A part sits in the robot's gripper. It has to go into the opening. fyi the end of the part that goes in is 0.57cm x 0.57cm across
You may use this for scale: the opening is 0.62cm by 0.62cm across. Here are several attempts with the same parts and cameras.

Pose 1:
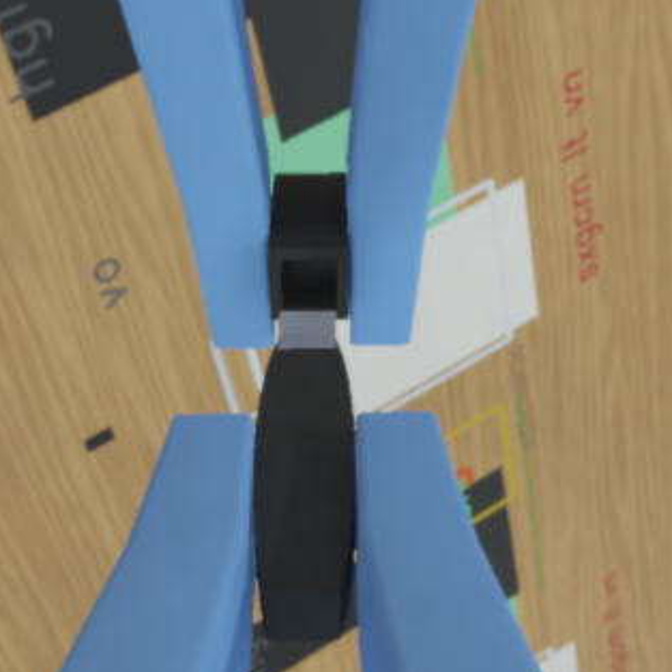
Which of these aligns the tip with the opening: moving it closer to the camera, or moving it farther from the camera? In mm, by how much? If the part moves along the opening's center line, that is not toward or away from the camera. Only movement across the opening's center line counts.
0.0 mm

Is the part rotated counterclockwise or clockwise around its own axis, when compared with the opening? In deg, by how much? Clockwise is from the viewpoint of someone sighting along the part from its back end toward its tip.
0°

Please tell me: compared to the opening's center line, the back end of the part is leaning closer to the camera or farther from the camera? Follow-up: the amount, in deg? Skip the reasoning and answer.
0°

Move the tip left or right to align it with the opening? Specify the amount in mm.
0.0 mm

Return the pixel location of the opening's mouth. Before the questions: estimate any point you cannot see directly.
(309, 284)

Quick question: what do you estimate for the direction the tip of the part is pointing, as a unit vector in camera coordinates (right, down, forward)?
[-0.01, -0.52, 0.85]

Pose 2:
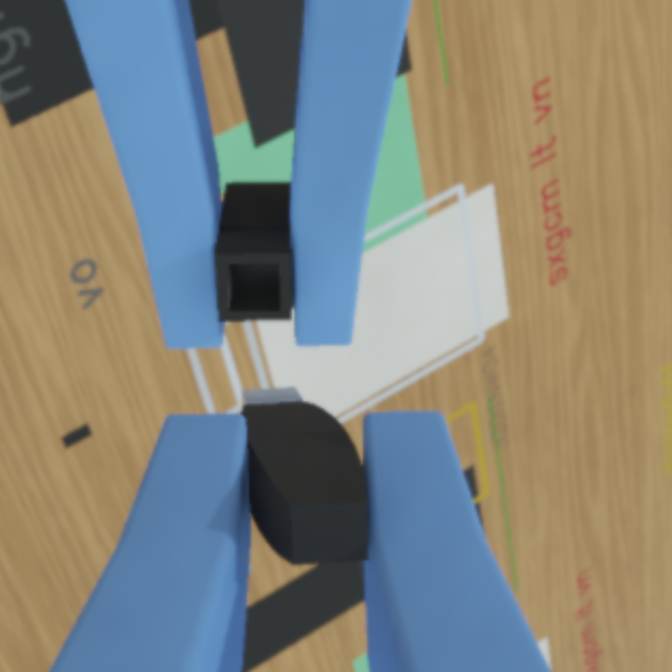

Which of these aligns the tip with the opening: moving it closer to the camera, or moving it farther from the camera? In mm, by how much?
closer, 3.7 mm

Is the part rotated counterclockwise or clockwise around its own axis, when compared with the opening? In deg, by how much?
0°

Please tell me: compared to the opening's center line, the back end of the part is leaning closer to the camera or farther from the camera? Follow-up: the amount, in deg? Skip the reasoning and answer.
closer, 20°

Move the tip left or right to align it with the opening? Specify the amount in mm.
left, 2.7 mm

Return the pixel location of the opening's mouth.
(253, 288)

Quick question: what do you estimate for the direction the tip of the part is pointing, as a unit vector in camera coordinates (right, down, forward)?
[-0.15, -0.20, 0.97]

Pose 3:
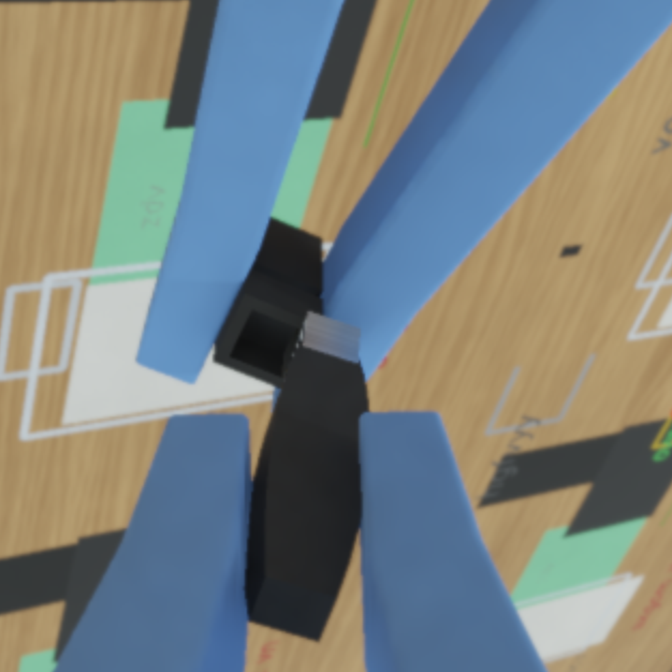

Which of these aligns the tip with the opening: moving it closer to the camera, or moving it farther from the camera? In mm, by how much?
farther, 0.7 mm

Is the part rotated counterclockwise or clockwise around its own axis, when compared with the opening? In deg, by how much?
counterclockwise, 7°

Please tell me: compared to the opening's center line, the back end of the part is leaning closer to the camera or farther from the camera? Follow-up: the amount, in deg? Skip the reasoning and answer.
closer, 2°

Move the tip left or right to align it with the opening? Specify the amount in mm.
left, 6.2 mm

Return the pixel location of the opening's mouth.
(267, 344)

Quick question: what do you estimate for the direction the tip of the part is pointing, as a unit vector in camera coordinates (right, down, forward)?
[0.05, -0.49, 0.87]

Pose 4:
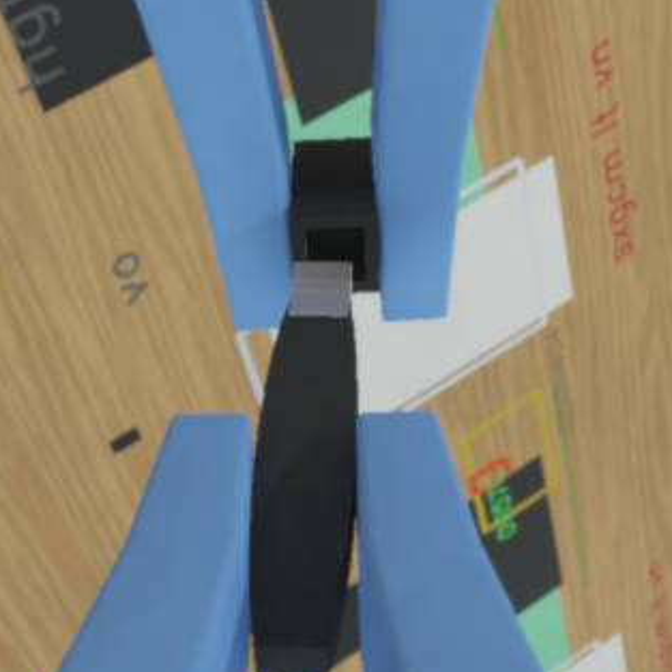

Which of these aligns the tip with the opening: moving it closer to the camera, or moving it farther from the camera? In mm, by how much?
closer, 1.4 mm

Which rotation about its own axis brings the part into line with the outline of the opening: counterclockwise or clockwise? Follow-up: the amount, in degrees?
counterclockwise, 2°

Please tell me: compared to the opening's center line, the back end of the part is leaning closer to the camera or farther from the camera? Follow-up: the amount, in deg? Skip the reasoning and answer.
farther, 15°

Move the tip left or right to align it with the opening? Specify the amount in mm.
right, 1.2 mm

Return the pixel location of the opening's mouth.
(335, 255)

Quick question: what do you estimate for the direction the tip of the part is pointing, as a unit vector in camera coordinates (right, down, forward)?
[0.05, -0.72, 0.69]

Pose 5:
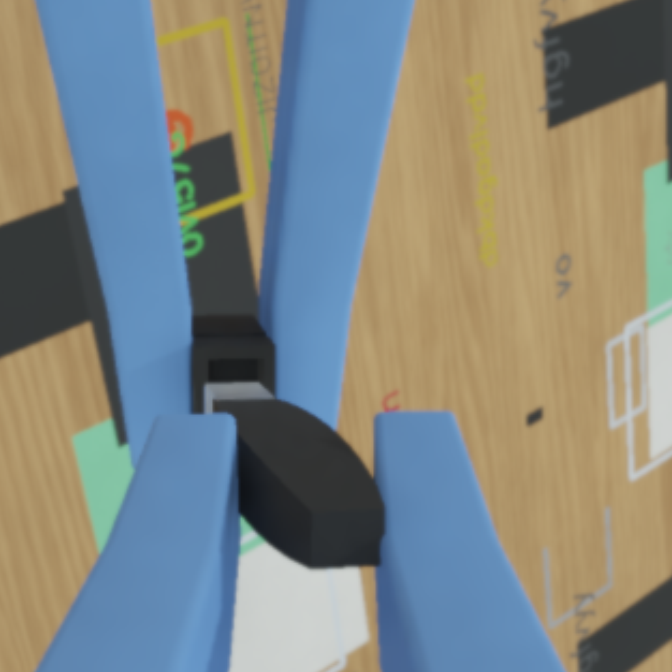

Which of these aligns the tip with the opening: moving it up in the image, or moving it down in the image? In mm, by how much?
up, 1.0 mm

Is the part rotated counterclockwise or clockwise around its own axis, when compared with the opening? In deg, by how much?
clockwise, 1°

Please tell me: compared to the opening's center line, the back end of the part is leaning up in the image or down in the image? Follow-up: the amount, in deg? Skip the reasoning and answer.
0°

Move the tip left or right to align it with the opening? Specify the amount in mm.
right, 1.3 mm

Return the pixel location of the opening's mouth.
(235, 386)

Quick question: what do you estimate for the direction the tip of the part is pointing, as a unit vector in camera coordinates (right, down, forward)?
[-0.26, -0.22, 0.94]
